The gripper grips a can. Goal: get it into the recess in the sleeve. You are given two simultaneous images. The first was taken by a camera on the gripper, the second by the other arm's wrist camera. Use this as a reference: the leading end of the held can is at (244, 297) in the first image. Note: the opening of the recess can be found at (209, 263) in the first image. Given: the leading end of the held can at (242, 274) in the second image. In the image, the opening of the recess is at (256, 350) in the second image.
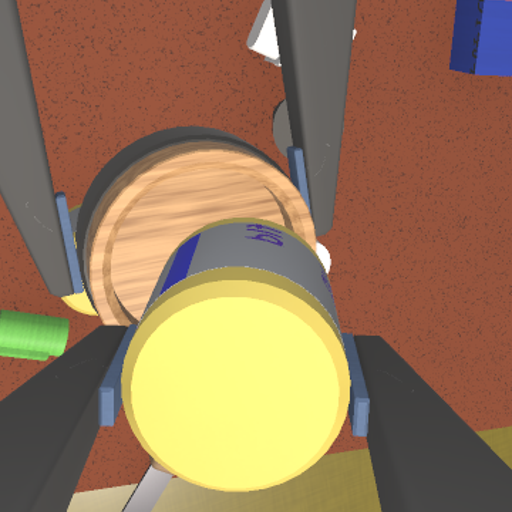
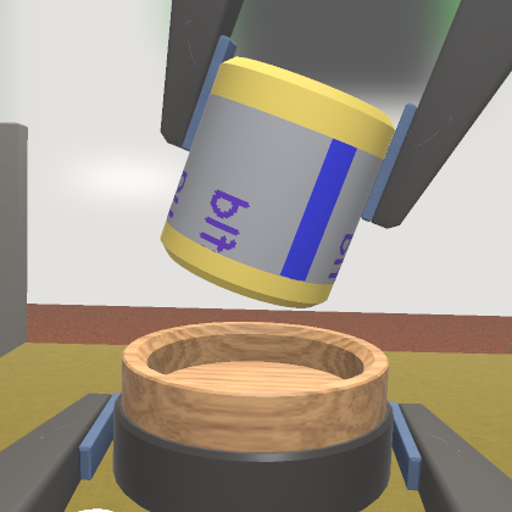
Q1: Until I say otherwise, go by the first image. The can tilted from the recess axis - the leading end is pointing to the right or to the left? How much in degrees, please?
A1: right, 19°
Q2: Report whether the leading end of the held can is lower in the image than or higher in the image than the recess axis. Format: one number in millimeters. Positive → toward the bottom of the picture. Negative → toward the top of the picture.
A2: 2.6
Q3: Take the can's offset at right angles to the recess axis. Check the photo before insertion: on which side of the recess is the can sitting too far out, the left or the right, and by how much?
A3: The right, 4.0 mm
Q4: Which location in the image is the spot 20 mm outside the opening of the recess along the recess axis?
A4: (232, 297)
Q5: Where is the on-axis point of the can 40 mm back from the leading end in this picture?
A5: (235, 393)
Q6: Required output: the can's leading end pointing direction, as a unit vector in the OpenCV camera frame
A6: [0.01, -0.18, 0.98]
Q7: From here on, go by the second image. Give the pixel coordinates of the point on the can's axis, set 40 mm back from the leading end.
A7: (310, 91)
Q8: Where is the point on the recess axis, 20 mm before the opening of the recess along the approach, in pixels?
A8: (259, 254)
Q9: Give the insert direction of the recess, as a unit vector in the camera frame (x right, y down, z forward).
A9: [-0.04, 0.99, 0.09]
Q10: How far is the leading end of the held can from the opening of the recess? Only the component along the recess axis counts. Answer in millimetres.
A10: 15.4 mm
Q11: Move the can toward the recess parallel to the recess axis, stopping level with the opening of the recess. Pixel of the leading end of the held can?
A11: (240, 345)
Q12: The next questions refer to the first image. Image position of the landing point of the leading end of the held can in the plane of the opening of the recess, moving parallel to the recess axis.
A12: (225, 272)
